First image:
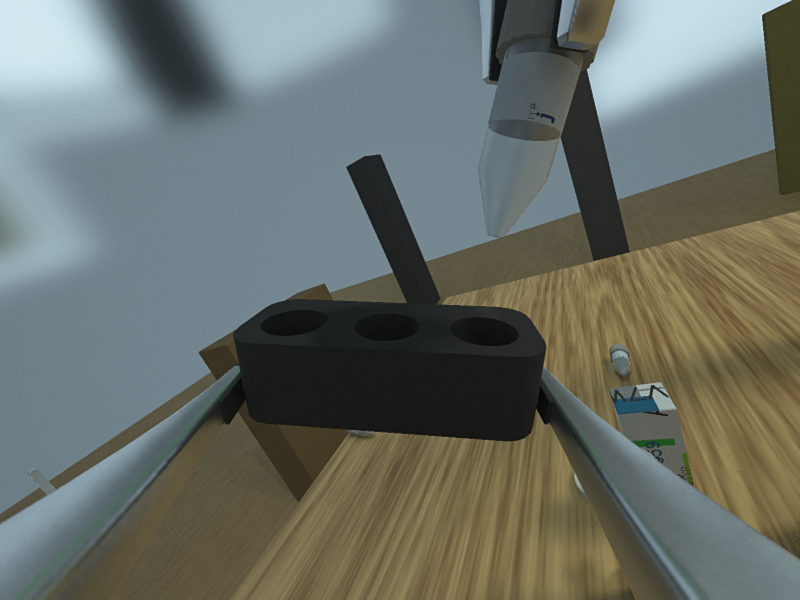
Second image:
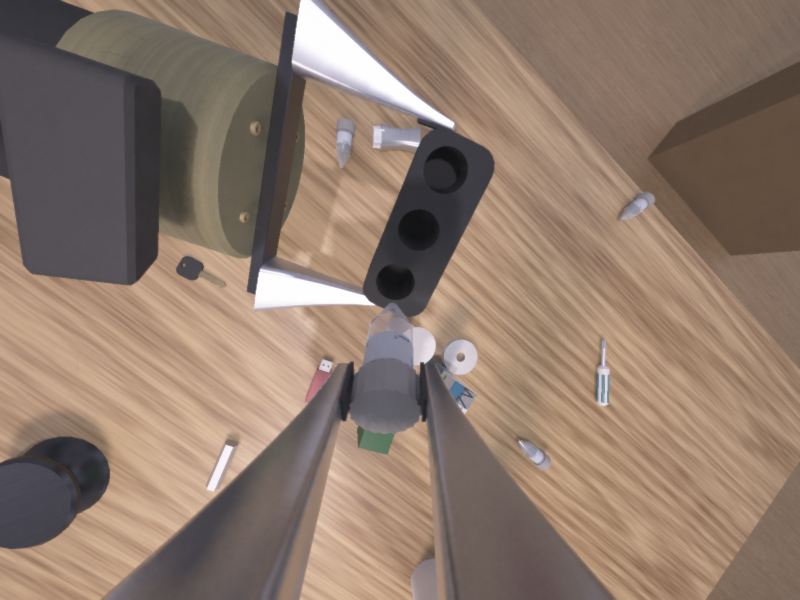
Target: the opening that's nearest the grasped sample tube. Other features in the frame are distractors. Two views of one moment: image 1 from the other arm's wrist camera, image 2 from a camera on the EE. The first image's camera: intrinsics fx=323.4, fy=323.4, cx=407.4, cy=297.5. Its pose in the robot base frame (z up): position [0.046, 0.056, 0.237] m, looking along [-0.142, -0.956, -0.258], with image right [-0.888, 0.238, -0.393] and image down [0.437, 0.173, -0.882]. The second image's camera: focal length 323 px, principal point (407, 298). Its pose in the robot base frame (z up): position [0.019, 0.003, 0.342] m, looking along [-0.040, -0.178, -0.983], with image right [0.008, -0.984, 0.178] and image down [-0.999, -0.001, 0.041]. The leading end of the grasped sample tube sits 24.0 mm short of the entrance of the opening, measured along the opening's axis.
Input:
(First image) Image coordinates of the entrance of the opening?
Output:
(483, 330)

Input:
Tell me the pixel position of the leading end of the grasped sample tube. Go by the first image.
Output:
(495, 236)

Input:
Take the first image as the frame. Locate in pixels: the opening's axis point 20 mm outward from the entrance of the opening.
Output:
(491, 253)

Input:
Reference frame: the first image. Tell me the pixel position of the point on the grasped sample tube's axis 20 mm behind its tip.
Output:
(520, 143)

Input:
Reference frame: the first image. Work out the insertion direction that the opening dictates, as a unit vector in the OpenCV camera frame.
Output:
[-0.01, 0.94, 0.34]

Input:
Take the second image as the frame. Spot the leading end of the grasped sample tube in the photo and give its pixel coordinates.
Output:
(392, 306)

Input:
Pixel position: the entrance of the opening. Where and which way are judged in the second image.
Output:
(395, 282)

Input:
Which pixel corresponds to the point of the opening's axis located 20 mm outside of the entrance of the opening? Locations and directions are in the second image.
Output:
(393, 301)

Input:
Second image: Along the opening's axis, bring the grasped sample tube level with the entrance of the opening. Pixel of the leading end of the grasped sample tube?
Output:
(394, 283)

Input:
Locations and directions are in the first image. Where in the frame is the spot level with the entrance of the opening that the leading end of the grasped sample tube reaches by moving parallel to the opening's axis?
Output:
(486, 330)

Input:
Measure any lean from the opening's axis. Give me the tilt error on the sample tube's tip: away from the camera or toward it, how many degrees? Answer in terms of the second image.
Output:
Toward the camera, 11°
